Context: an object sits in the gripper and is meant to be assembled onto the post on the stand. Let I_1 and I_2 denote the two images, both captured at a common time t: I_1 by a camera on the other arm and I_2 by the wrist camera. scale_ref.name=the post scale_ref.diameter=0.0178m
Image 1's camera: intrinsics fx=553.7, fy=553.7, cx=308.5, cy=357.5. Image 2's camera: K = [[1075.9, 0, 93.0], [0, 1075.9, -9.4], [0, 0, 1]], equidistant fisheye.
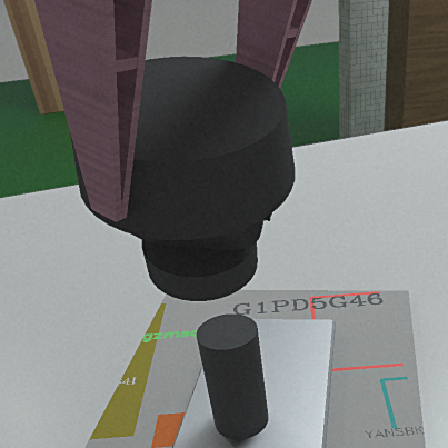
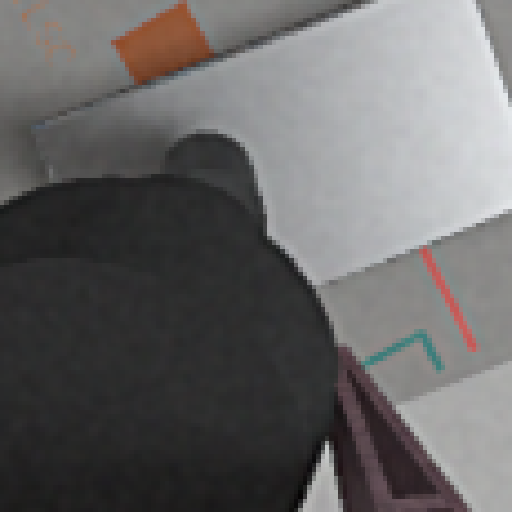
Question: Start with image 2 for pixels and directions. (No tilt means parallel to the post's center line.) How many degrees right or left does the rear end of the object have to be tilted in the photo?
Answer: 9° right.

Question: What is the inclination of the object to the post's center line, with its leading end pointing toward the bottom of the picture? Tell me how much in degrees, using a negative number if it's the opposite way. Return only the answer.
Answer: -9

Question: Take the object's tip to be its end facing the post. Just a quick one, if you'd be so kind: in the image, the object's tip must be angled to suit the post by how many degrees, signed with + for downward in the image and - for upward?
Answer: +9°
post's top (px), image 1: (227, 331)
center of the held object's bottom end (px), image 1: (203, 263)
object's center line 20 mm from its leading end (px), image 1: (193, 196)
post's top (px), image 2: (209, 226)
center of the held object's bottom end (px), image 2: (171, 272)
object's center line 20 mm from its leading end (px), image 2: (138, 346)
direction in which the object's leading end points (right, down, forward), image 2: [0.25, -0.19, 0.95]
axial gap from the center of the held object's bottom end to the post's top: 24.7 mm
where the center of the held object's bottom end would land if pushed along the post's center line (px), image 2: (175, 226)
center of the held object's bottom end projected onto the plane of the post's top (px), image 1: (217, 340)

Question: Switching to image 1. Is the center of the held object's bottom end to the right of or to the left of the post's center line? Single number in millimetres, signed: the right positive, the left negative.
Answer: -3.1

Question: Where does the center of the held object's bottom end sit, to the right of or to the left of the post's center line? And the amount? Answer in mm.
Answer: 3.1 mm left
